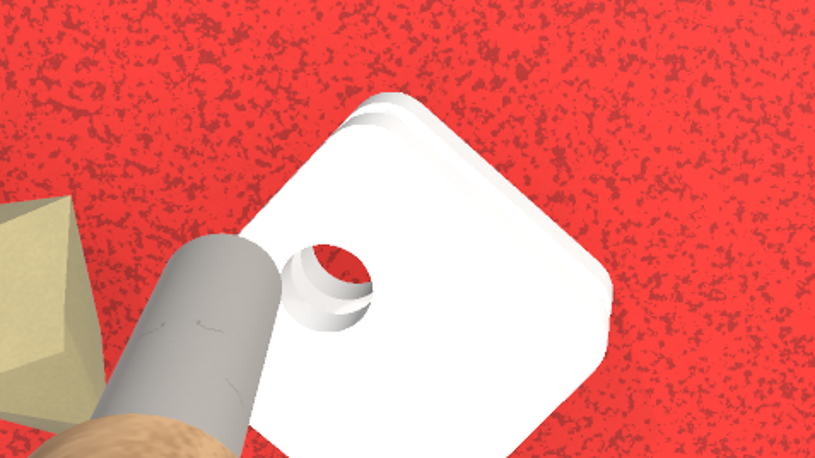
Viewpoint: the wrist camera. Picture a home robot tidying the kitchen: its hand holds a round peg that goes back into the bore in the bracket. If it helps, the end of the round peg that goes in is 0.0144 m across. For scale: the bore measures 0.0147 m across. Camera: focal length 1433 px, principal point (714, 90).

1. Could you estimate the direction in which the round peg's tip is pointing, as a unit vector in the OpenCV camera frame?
[-0.19, -0.23, 0.95]

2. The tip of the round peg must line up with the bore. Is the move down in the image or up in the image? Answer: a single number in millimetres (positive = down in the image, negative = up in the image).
16.8

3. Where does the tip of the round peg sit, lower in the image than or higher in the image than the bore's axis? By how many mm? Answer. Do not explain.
Higher, 16.8 mm

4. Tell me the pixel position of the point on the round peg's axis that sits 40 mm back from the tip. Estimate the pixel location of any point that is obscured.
(167, 435)

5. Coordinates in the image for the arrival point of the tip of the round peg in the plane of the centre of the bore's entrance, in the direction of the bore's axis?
(308, 185)

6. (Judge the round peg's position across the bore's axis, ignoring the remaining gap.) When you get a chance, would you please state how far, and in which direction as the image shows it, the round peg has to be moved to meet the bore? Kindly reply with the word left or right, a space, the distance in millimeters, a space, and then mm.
right 1.7 mm

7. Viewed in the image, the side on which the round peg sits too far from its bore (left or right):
Left

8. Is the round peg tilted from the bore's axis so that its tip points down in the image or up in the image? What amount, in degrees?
Up, 1°

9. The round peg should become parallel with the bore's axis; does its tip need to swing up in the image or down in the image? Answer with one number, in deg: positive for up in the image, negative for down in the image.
-1

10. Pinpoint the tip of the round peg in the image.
(222, 286)

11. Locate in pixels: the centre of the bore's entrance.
(325, 288)

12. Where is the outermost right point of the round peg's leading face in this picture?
(276, 282)

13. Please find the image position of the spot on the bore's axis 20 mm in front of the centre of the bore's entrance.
(292, 339)

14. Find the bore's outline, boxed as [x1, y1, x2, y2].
[278, 244, 372, 332]

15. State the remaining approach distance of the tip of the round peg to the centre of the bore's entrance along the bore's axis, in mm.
42.8 mm

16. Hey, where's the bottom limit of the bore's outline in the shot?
(328, 332)

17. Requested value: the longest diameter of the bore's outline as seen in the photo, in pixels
95 px

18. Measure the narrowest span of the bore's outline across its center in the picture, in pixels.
87 px

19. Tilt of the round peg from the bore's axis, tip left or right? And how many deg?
Left, 10°

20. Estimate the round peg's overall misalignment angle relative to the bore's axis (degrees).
10°

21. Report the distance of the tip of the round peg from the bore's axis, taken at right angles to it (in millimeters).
16.9 mm
